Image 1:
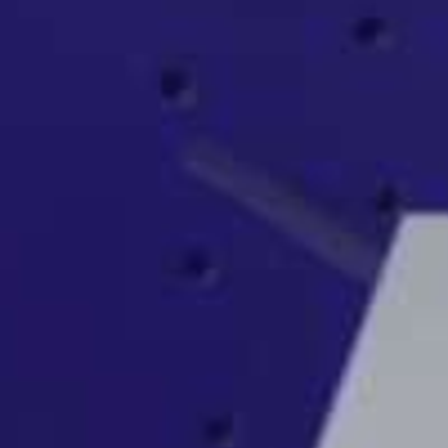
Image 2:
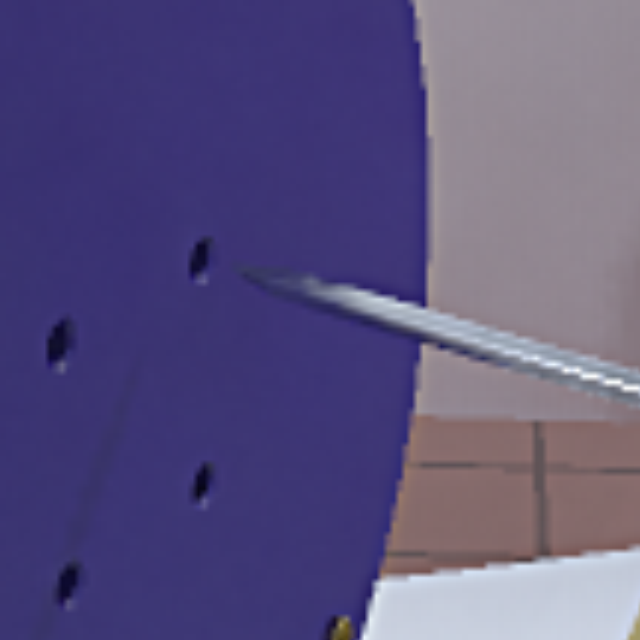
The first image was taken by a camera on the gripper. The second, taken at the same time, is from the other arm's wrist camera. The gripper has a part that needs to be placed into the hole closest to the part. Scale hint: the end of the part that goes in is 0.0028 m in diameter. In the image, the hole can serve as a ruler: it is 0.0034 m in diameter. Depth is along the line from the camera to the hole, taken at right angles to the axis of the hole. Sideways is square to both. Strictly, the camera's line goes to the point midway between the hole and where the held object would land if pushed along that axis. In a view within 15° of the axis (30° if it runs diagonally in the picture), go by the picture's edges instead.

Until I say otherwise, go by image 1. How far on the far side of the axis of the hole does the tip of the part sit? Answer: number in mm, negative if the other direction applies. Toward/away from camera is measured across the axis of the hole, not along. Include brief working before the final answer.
Image 1: tip at [178, 140], hole at [175, 87]
Image 2: tip at [232, 267], hole at [203, 260]
Let g be the gap along the axis, d the offset away from image 1's camera, and s the offset to the right in image 1
s ≈ -2.3 mm
In image 1 it looks 4.5 mm out along the axis: 0.53 g + 0.85 d + 0.01 s = 4.5
In image 2 it looks 2.5 mm out along the axis: 0.88 g - 0.35 d + 0.33 s = 2.5
Solving: g = 4.7 mm, d = 2.4 mm
Final answer: 2.4
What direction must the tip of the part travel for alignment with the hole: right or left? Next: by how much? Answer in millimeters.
right, 2.3 mm
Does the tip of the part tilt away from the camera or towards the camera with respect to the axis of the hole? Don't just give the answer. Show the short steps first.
Tip at [178, 140]
30 mm back along its center line: [327, 237]
If it were straight, that would be at [278, 320]
The difference has a component of 34.0 px towards the camera
At about 9.64 px/mm, that's 34.0 / 9.64 = 3.5 mm
Its rear end leans asin(3.5 / 30) = 7° that way, so its tip points away from the camera
Final answer: away
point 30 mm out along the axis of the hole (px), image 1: [272, 251]
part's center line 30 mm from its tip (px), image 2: [573, 370]
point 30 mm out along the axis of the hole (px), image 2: [522, 330]
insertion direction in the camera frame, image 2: [-0.93, -0.13, 0.35]
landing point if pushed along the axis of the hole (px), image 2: [184, 256]
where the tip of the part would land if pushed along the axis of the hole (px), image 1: [165, 117]
